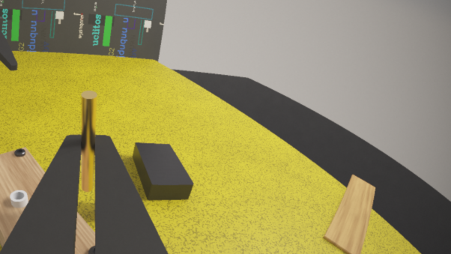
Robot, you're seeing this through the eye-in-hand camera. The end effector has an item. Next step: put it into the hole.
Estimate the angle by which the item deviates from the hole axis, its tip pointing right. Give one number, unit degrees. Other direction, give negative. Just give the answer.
1
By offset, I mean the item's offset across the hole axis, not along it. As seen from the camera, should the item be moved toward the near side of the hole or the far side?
far
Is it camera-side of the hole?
Yes.
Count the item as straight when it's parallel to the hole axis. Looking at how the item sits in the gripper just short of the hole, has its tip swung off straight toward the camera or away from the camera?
Its tip has swung 10° away from the camera.
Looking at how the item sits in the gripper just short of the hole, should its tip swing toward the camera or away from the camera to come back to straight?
Its tip should swing 10° toward the camera.
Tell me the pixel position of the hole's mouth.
[18, 195]
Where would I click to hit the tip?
[87, 187]
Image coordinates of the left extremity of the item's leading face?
[81, 188]
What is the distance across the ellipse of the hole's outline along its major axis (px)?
12
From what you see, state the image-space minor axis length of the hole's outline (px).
8
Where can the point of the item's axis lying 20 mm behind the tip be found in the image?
[87, 153]
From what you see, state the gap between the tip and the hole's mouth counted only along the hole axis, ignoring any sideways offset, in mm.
8.8
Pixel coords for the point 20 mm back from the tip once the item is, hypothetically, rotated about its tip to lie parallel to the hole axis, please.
[87, 147]
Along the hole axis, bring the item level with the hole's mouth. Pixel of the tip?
[87, 202]
